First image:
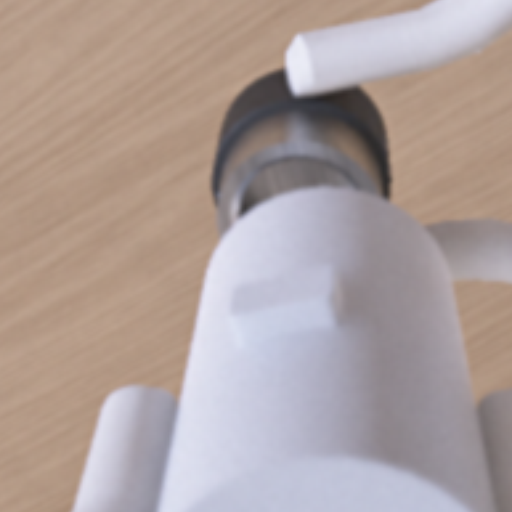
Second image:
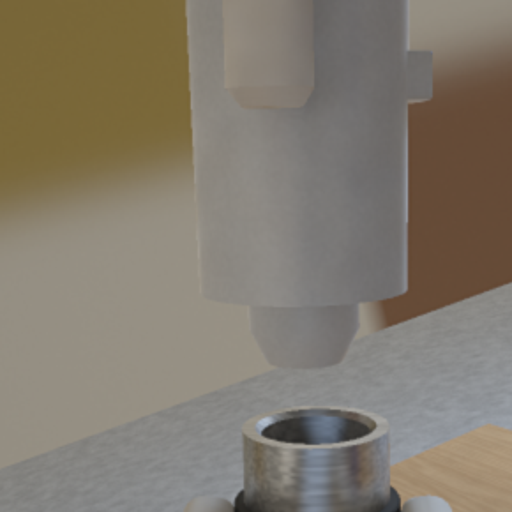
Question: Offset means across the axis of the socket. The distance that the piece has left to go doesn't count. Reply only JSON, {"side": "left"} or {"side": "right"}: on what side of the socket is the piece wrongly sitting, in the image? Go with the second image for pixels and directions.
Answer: {"side": "left"}

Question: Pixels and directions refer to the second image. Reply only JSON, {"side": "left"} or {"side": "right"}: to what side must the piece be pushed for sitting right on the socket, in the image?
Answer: {"side": "right"}

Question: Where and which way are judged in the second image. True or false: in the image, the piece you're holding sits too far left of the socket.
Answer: True

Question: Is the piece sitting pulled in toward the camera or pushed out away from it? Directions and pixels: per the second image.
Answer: Pulled in toward the camera, 3.4 mm.

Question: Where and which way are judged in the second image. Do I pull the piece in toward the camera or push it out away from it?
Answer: Push it out away from the camera, 3.4 mm.

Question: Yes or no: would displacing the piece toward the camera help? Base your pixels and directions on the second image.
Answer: No
